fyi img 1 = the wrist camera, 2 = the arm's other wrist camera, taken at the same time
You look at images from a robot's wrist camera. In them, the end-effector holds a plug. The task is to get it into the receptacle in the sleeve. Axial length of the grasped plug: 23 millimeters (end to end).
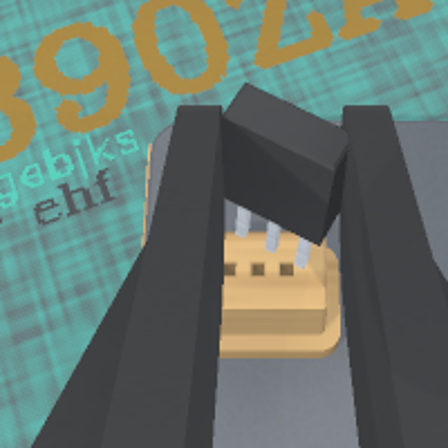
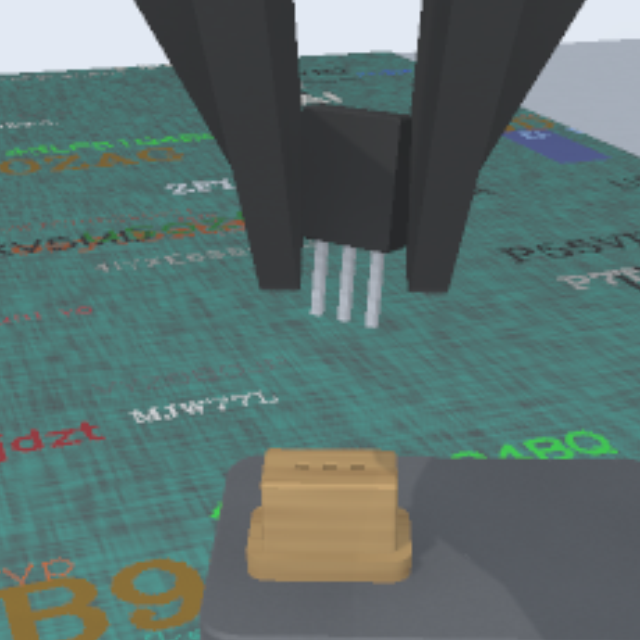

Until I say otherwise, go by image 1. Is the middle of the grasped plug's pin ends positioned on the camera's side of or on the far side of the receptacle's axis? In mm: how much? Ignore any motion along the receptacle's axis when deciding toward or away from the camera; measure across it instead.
camera's side, 6.1 mm
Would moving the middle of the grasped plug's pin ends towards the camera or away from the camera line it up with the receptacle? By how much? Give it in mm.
away, 6.1 mm
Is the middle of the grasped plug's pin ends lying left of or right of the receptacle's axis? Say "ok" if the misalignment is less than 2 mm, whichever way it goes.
ok
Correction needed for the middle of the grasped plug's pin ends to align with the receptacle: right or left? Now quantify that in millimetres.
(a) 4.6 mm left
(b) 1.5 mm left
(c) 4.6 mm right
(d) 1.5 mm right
b
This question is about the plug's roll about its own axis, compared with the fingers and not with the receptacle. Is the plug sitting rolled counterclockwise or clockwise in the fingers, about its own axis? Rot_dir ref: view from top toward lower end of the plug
clockwise
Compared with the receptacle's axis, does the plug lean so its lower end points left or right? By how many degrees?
left, 4 degrees
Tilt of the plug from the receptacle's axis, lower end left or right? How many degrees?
left, 4 degrees
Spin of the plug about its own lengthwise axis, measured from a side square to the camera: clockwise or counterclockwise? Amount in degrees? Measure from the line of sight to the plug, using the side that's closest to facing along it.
clockwise, 21 degrees
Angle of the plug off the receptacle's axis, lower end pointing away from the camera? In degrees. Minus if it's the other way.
-7
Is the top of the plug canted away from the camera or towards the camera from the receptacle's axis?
away
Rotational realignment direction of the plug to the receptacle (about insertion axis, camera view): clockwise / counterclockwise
counterclockwise
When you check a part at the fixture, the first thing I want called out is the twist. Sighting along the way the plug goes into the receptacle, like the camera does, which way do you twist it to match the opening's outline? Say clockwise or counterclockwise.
counterclockwise
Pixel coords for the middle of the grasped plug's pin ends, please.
(271, 247)
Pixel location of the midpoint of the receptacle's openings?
(258, 268)
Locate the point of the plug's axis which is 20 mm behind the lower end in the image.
(286, 139)
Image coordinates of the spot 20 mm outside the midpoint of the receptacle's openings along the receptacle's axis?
(256, 200)
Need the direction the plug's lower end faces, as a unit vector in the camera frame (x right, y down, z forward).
[-0.07, 0.67, 0.74]
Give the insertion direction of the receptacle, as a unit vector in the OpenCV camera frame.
[0.00, 0.58, 0.81]
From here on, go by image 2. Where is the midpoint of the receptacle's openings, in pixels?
(330, 466)
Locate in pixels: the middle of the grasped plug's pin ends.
(344, 320)
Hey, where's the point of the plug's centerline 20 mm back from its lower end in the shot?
(359, 136)
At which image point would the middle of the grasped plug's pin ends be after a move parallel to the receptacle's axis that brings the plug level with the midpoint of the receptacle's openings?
(342, 490)
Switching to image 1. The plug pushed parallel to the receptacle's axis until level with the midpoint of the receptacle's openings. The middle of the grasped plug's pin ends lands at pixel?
(271, 318)
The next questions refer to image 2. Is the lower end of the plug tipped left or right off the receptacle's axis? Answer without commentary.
left
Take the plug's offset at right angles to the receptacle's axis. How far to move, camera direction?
6.1 mm away from the camera.
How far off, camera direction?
6.1 mm too close to the camera.
